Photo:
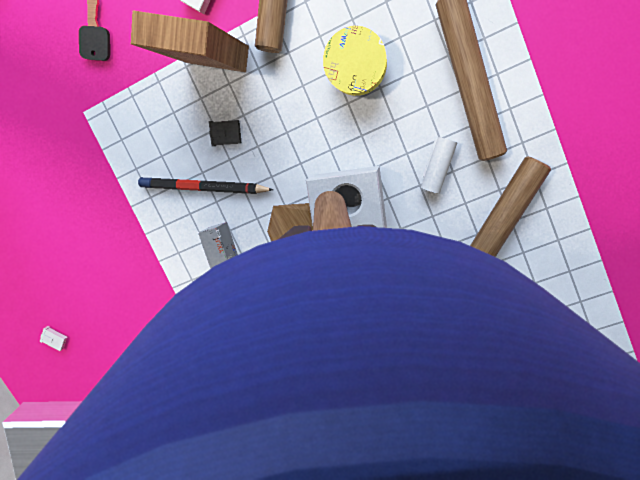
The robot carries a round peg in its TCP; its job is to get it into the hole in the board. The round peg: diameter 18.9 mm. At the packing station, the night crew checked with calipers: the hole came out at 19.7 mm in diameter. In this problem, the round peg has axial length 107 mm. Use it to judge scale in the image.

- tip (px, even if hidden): (329, 205)
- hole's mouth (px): (346, 200)
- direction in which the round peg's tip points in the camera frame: [-0.01, -0.26, 0.97]

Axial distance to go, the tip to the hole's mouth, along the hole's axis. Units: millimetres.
Unclear when looking along the axis: roughly 2 to 33 mm. A look from the side would settle it.
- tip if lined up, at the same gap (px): (342, 205)
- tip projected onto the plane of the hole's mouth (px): (334, 200)
